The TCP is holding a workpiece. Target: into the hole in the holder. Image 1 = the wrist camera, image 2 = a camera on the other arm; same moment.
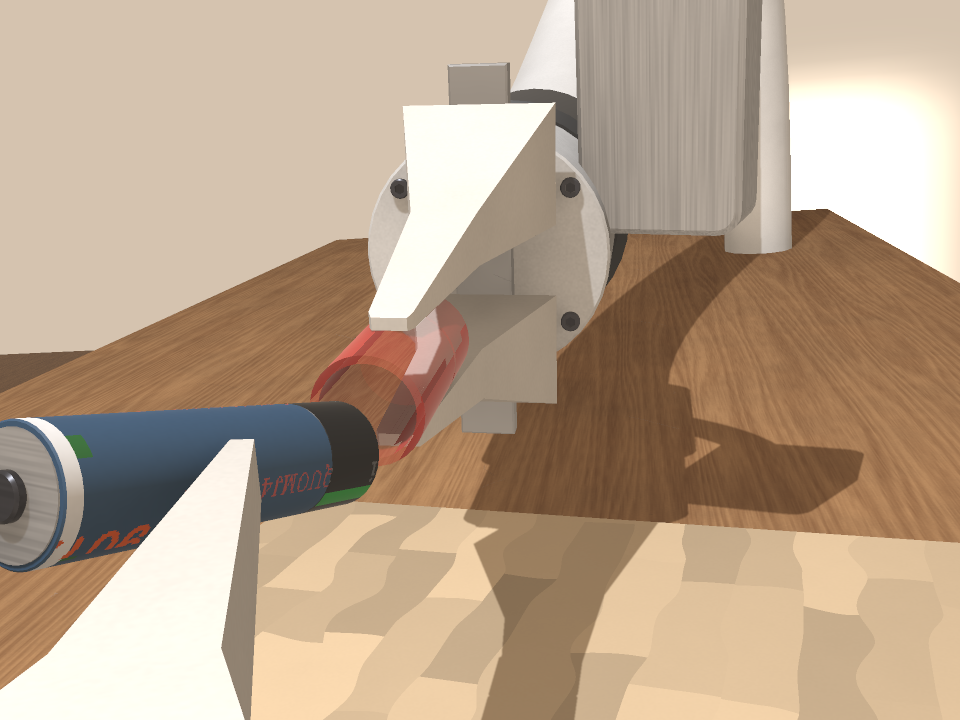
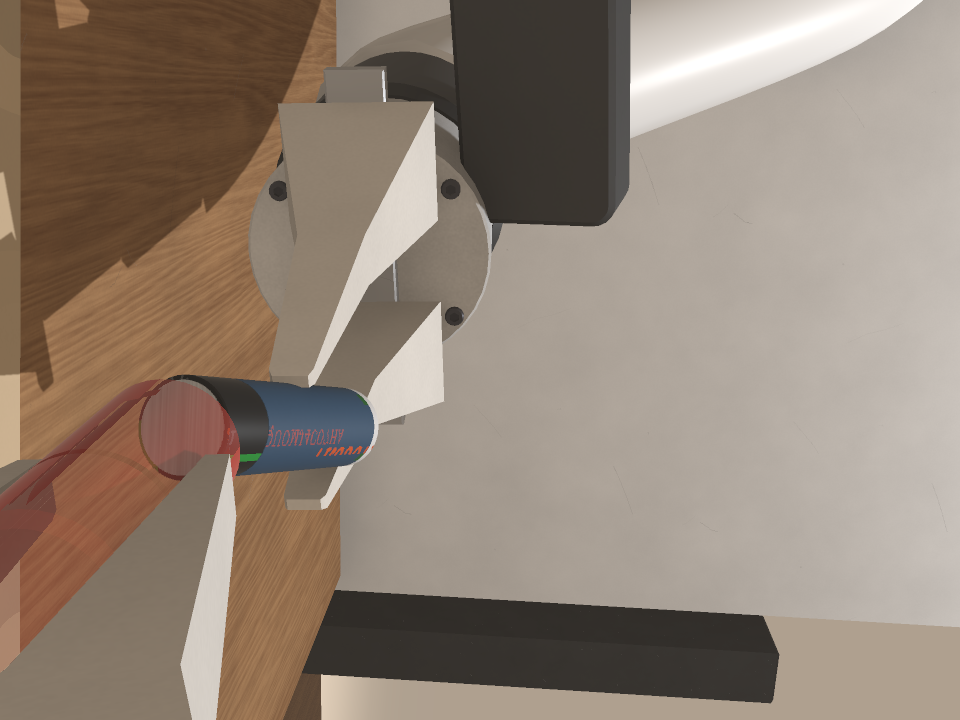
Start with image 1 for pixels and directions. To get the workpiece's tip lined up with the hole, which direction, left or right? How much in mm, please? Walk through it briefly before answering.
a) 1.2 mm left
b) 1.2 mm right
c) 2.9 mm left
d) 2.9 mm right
Tip at x=337, y=452, hole at x=367, y=412
Gap along the axis ≈ 11.0 mm
Pushed straight in, it lands at x=359, y=422
Its miss has a component of 7.7 px left
Scale that way ≈ 6.54 px/mm
Offset = 7.7 / 6.54 = 1.2 mm
Answer: b

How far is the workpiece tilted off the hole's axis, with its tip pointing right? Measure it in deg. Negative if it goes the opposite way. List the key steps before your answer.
Tip at x=337, y=452
30 mm back along its center line: x=174, y=474
If it were straight, that would be at x=255, y=563
The difference has a component of 86.8 px left
At about 8.63 px/mm, that's 86.8 / 8.63 = 10.1 mm
Its rear end leans asin(10.1 / 30) = 20° that way, so its tip points right
Answer: 20

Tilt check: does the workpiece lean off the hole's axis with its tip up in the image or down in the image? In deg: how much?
Down, 16 deg

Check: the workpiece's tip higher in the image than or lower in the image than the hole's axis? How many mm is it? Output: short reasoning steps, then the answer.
Tip at x=337, y=452, hole at x=367, y=412
Gap along the axis ≈ 11.0 mm
Pushed straight in, it lands at x=359, y=422
Its miss has a component of 11.3 px down in the image
Scale that way ≈ 6.27 px/mm
Offset = 11.3 / 6.27 = 1.8 mm
Answer: Lower, 1.8 mm
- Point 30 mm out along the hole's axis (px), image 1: x=299, y=503
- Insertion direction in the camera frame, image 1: [0.16, -0.31, 0.94]
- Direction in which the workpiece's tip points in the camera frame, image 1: [0.48, 0.00, 0.88]
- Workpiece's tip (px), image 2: x=181, y=427
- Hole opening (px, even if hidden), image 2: x=168, y=447
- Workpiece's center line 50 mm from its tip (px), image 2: x=343, y=426
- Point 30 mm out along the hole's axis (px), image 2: x=228, y=377
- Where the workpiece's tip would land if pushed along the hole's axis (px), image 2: x=155, y=457

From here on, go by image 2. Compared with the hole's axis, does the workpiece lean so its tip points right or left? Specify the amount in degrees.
Left, 18 deg

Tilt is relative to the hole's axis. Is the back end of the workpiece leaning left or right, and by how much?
Right, 18°

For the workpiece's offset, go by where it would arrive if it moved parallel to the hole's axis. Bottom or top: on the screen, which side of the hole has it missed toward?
bottom

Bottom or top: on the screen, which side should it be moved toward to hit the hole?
top
